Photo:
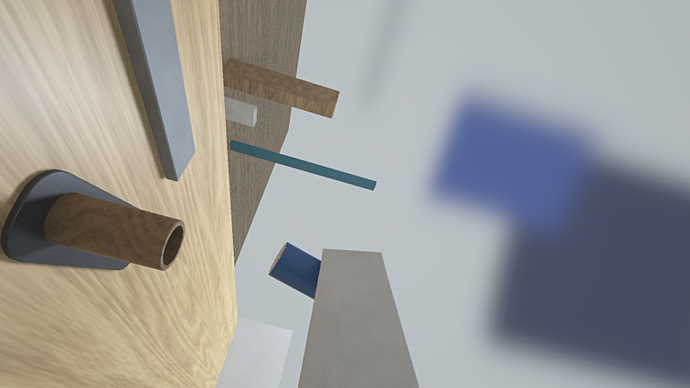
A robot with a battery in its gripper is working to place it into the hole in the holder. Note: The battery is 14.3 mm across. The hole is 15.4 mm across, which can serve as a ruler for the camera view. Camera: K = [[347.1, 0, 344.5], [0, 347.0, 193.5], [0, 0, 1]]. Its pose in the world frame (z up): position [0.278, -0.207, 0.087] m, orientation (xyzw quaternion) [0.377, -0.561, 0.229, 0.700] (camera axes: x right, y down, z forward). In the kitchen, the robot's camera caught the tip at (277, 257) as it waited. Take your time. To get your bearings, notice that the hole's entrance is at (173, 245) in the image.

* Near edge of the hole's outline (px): (166, 243)
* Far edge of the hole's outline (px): (179, 246)
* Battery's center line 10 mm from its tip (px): (299, 270)
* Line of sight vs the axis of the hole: 72°
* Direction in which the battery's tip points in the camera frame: [-0.84, -0.51, -0.16]
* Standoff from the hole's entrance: 38.5 mm
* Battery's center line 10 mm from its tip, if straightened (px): (302, 264)
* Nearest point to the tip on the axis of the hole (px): (273, 271)
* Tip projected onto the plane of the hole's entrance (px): (177, 231)

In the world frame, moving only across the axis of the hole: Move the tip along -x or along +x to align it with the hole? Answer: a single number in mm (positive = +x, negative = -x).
-4.2

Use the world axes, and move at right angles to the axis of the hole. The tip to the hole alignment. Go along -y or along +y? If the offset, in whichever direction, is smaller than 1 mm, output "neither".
+y

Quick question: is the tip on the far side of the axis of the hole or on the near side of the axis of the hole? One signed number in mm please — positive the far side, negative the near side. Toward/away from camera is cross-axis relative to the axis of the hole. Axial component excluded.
-1.3

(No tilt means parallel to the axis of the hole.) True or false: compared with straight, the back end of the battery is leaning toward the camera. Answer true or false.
false

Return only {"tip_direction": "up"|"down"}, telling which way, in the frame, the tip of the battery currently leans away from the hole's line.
{"tip_direction": "up"}

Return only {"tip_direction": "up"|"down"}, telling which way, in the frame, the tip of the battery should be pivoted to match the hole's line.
{"tip_direction": "down"}

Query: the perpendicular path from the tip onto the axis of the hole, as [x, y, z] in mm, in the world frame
[-4.2, 3.3, 0.0]

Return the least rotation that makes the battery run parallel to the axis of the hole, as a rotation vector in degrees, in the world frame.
[6, 15, 0]

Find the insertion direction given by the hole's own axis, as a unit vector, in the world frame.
[0.00, 0.00, -1.00]
